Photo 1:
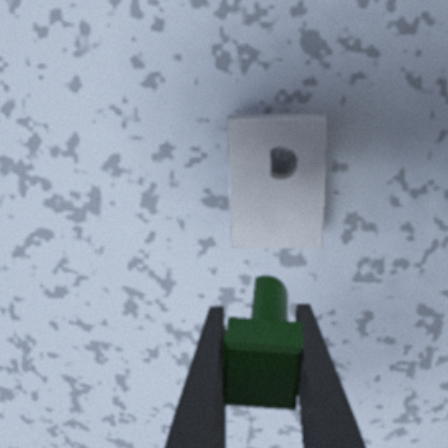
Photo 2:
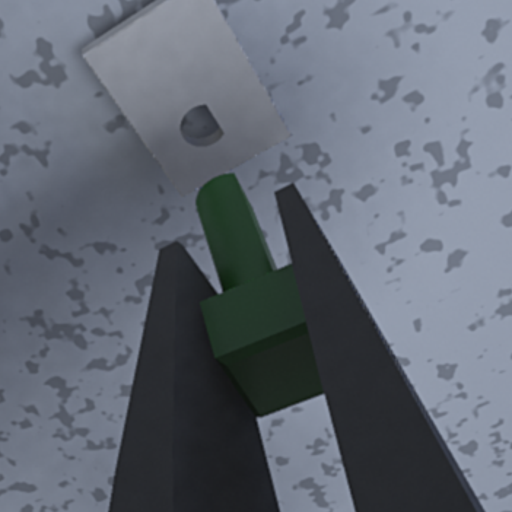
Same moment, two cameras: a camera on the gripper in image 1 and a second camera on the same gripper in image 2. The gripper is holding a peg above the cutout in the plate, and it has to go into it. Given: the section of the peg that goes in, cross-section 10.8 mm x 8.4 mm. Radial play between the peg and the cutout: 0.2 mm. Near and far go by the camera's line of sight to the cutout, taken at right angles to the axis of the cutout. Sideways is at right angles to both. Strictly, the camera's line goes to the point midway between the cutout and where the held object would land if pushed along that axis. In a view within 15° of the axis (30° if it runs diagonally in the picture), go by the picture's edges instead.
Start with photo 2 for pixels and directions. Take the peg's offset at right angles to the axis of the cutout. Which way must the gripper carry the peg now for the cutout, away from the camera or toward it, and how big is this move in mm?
Away from the camera, 14.0 mm.
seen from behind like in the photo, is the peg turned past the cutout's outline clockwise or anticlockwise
clockwise
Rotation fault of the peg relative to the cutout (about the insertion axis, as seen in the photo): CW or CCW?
CW
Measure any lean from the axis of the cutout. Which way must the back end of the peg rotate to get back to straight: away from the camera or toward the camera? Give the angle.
Toward the camera, 7°
